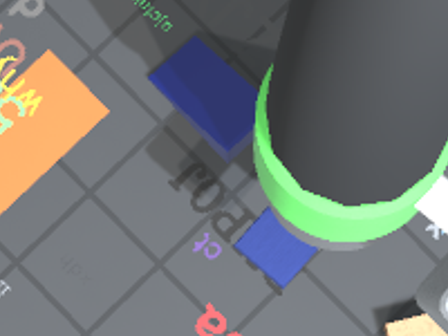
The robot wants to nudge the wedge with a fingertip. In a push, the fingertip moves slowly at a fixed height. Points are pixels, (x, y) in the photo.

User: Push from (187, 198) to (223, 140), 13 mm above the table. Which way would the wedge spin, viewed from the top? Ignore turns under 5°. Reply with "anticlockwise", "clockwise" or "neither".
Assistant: anticlockwise
